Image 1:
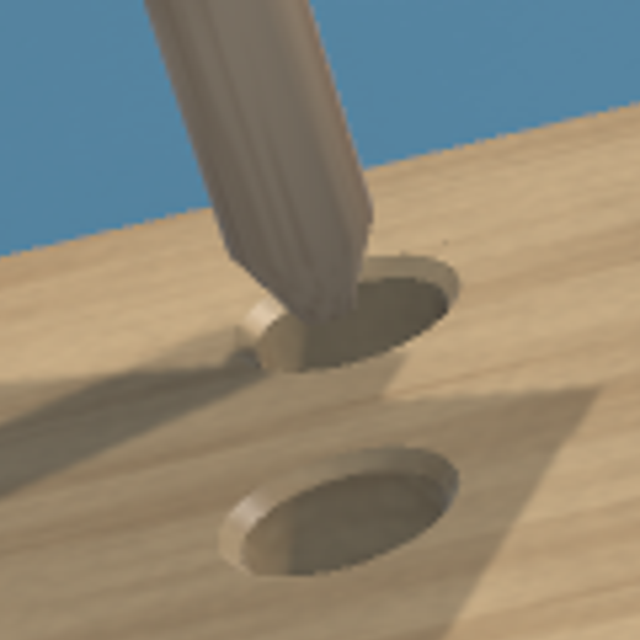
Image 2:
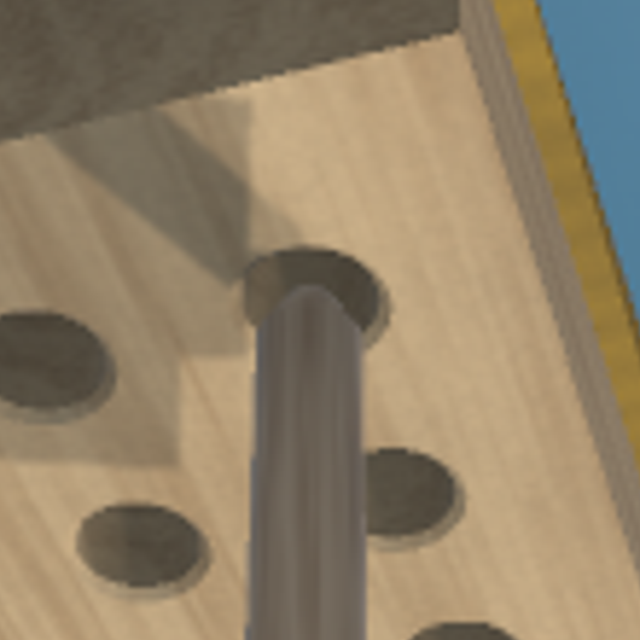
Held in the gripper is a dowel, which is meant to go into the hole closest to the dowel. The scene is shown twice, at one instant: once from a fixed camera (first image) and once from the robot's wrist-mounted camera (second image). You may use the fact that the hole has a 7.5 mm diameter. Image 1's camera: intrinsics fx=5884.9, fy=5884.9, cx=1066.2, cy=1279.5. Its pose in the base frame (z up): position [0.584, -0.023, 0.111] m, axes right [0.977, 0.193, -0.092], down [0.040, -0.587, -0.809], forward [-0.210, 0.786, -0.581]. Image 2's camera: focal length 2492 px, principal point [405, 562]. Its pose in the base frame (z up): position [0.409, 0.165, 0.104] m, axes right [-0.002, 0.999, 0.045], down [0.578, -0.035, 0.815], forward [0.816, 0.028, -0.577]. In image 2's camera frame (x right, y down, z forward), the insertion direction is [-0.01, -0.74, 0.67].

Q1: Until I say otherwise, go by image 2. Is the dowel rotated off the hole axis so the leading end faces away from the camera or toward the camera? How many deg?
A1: 0 degrees
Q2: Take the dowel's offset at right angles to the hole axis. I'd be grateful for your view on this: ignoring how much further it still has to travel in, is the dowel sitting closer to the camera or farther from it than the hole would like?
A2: closer
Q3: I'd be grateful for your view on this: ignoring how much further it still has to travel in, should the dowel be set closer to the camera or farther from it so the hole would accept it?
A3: farther
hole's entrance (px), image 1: [346, 312]
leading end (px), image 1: [326, 310]
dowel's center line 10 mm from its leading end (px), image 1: [247, 66]
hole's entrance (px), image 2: [310, 308]
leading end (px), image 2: [310, 299]
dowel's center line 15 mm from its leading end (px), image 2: [307, 502]
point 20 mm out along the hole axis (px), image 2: [303, 586]
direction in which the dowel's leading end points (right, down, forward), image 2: [-0.02, -0.74, 0.67]
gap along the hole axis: 0.2 mm
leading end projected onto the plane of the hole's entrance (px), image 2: [310, 297]
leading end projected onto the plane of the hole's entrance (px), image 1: [327, 314]
